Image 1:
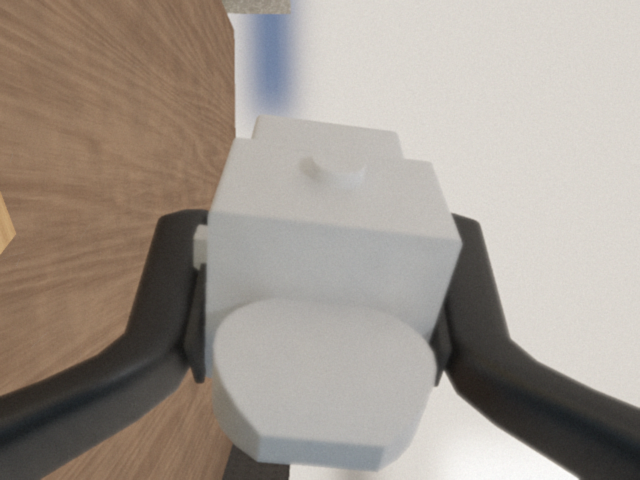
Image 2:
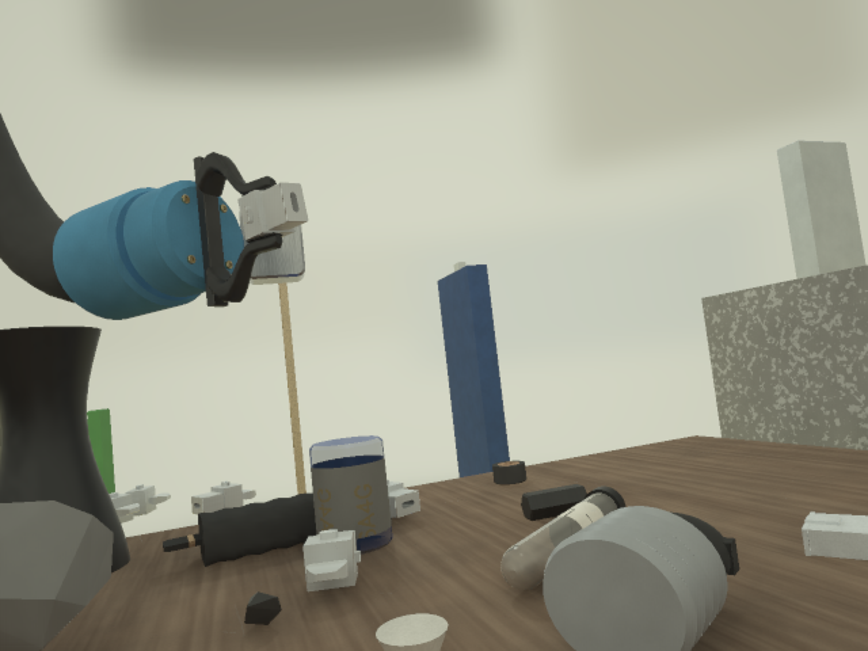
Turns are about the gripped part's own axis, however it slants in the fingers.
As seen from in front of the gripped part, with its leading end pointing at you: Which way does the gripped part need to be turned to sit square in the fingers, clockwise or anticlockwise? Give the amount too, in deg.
7° clockwise
